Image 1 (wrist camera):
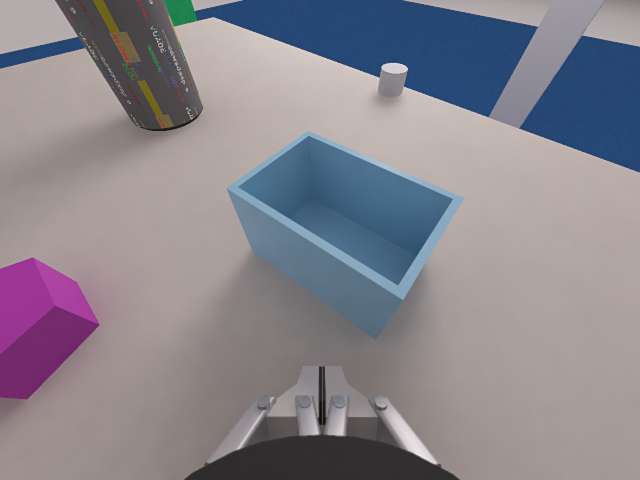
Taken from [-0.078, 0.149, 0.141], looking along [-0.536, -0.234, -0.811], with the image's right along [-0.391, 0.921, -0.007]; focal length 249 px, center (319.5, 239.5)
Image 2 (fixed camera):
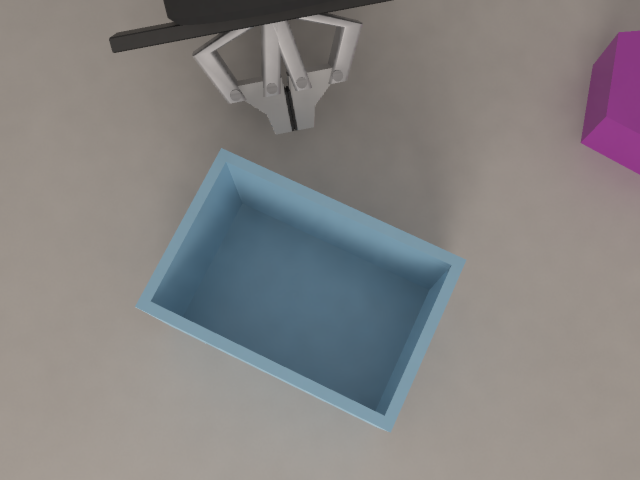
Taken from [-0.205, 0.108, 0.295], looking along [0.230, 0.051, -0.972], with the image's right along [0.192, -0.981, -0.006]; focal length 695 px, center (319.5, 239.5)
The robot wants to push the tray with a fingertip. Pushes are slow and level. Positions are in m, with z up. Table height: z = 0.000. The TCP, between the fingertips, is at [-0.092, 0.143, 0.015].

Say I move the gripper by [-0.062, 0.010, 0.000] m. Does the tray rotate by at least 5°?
Yes
